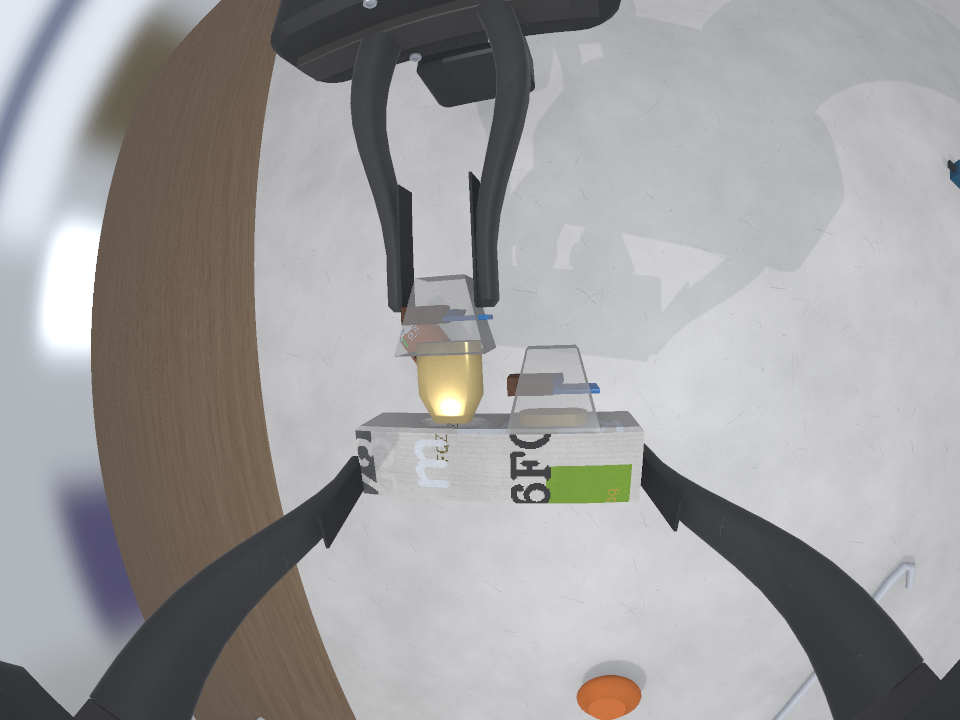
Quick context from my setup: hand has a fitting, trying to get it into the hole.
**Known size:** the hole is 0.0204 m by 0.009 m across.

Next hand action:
It's lined up and straight, so guide it straight in.

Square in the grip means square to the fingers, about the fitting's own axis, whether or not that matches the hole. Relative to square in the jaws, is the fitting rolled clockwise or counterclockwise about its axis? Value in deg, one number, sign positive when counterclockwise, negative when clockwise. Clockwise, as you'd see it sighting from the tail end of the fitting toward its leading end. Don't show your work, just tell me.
5

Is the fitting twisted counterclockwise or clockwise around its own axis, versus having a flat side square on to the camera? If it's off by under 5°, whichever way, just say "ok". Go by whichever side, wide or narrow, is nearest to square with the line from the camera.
clockwise

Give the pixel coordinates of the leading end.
(452, 421)

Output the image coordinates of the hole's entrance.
(452, 421)

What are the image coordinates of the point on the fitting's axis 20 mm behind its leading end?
(448, 355)

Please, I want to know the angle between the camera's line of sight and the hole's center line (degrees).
75

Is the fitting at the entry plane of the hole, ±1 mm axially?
yes

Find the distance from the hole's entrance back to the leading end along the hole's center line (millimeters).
0.2

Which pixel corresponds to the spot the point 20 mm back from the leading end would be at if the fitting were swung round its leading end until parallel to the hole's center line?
(448, 355)

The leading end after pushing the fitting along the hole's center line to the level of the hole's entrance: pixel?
(452, 421)
